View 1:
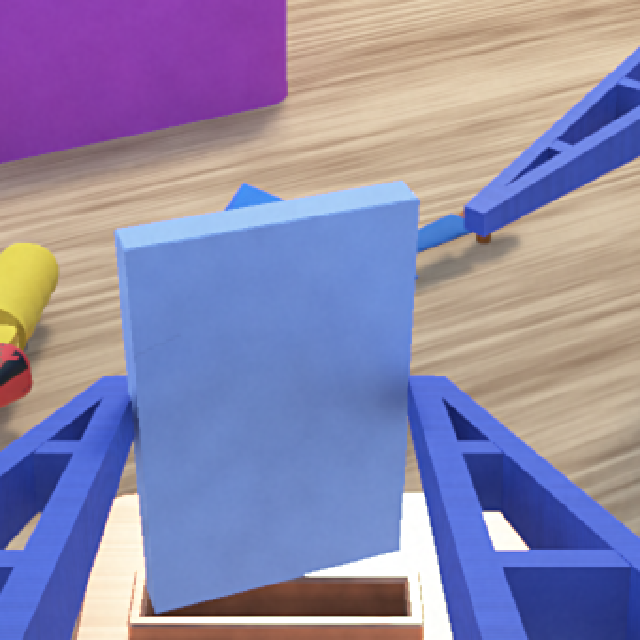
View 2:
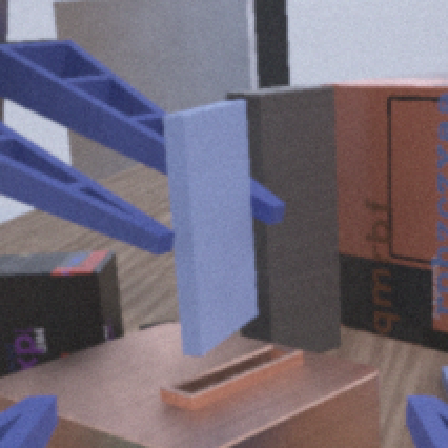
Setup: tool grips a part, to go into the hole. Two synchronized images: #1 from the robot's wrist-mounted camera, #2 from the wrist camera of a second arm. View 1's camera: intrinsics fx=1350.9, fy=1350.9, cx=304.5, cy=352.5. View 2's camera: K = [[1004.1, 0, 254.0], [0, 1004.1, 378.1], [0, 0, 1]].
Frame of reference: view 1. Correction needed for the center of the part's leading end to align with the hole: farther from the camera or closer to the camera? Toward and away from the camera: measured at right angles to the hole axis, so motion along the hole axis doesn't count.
Farther

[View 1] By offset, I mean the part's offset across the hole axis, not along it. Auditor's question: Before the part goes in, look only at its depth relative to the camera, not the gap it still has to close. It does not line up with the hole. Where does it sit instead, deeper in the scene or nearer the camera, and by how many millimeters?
Nearer the camera, 3 mm

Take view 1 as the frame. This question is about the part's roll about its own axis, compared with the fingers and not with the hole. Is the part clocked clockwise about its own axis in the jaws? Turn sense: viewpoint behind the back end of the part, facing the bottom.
No

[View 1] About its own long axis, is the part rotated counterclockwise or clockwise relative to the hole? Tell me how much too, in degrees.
Counterclockwise, 20°

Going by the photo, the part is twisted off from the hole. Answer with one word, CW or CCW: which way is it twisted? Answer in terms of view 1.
CCW
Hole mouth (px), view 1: (276, 595)
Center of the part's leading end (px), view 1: (275, 570)
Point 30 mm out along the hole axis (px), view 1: (273, 428)
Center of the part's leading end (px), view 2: (222, 334)
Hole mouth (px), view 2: (234, 367)
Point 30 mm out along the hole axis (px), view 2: (226, 250)
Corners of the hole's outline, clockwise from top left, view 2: (171, 386), (272, 346), (291, 350), (191, 391)
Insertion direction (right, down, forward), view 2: [0.05, 0.94, 0.34]
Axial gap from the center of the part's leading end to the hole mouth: 8 mm
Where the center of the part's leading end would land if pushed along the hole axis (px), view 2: (224, 365)
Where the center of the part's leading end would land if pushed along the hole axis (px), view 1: (276, 613)
